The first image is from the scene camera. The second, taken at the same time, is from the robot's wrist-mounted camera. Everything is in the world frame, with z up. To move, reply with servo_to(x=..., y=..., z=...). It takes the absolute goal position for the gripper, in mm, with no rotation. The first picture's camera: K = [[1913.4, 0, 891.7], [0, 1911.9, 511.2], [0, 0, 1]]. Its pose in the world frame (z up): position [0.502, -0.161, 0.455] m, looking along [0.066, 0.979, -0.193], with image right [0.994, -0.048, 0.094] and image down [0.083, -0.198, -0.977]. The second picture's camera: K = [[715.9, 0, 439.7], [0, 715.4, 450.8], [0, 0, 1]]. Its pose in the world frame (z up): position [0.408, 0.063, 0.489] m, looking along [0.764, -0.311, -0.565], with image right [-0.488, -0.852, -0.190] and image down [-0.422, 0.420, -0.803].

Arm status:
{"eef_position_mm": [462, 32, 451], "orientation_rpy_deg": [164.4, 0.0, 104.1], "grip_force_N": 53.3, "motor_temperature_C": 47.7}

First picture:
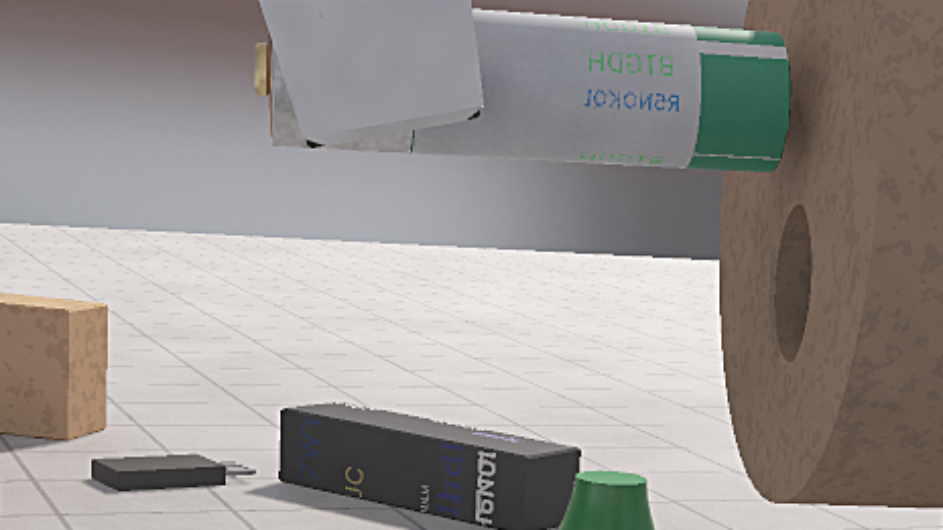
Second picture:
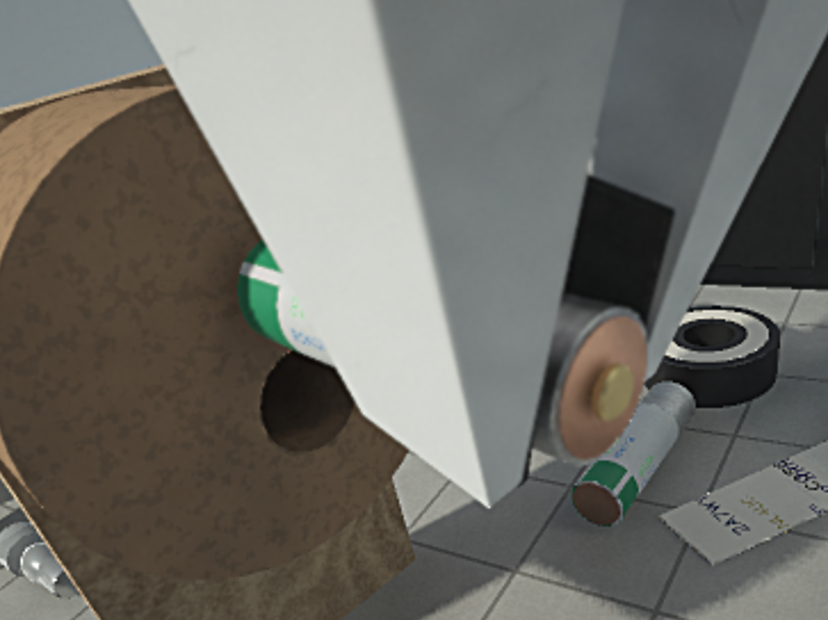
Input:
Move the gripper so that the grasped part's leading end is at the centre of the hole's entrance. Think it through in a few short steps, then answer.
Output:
Now at [462, 32, 451]
Move by [3, 1, -19]
x: 462 + 3 = 465
y: 32 + 1 = 33
z: 451 - 19 = 432
=> servo_to(x=465, y=33, z=432)
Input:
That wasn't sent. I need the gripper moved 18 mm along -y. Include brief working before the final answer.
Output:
Now at [462, 32, 451]
Move by [0, -18, 0]
x: 462 + 0 = 462
y: 32 - 18 = 14
z: 451 + 0 = 451
=> servo_to(x=462, y=14, z=451)
